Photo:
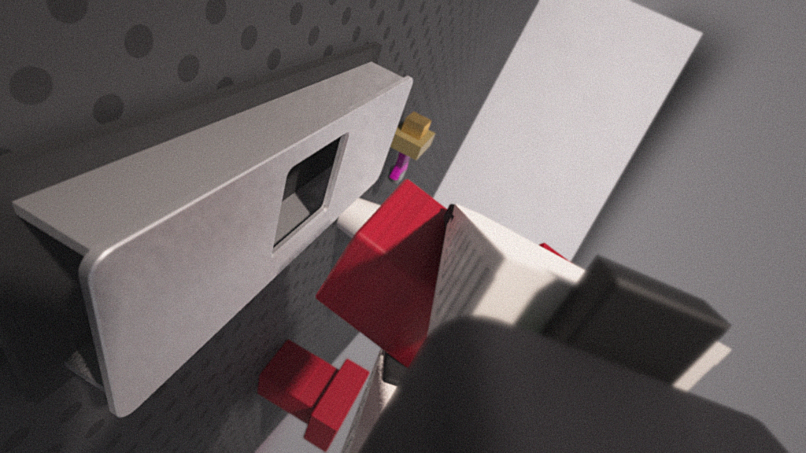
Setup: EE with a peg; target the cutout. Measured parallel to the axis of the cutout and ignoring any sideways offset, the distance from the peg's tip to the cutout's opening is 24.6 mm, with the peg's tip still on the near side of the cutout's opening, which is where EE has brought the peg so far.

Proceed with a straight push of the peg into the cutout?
Not yet. Swing the peg's tail end 8 degrees up in the image and 7 degrees closer to the camera, pivoting on its leading end. Roll it 3 degrees clockwise, as seen from its tail end. Shift the peg 4.8 mm up in the image and 5.9 mm farther from the camera. Then push it straight in.

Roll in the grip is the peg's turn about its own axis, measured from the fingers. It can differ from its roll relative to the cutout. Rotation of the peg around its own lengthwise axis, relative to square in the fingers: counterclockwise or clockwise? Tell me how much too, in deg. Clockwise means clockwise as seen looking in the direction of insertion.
Counterclockwise, 16 degrees
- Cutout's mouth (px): (311, 193)
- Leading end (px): (360, 236)
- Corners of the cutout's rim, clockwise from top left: (289, 171), (348, 132), (327, 209), (272, 257)
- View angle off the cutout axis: 70 degrees
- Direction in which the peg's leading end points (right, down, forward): [-0.80, -0.60, 0.00]
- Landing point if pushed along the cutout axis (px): (299, 202)
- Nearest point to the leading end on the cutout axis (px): (370, 226)
